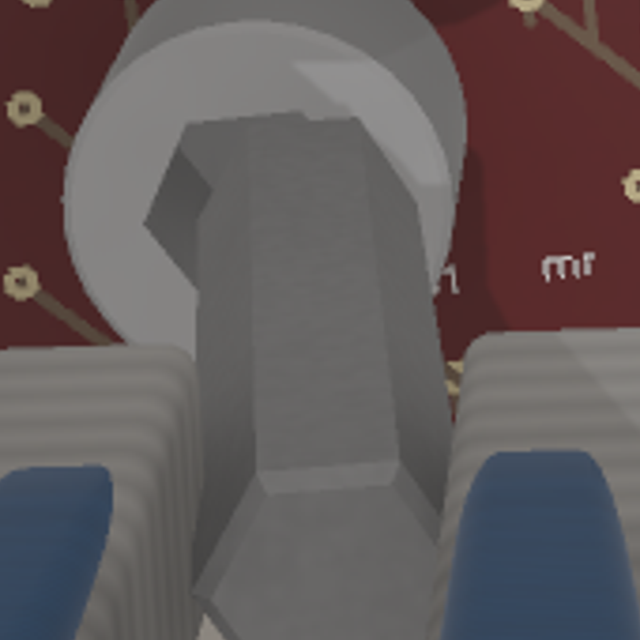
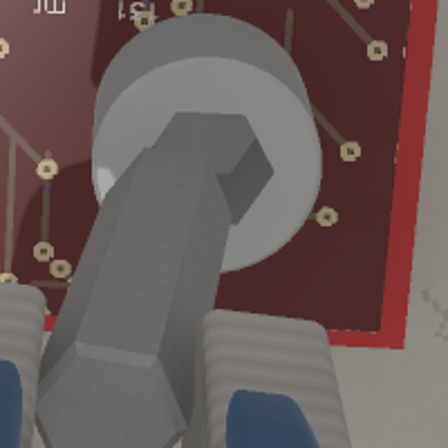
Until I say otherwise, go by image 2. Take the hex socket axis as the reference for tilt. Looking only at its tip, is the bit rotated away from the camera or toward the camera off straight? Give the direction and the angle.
Away from the camera, 2°

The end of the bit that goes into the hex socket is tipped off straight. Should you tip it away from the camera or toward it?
toward

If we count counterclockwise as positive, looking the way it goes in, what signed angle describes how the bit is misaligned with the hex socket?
-5°

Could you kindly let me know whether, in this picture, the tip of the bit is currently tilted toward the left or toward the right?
The tip is tilted toward the right.

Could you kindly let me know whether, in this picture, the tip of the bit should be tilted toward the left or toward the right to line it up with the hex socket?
The tip should be tilted toward the left.

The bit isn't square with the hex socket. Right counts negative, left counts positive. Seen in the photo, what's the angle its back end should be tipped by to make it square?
-6°

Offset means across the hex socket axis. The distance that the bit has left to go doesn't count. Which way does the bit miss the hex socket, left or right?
left

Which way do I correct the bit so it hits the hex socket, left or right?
right

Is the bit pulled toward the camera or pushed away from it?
pushed
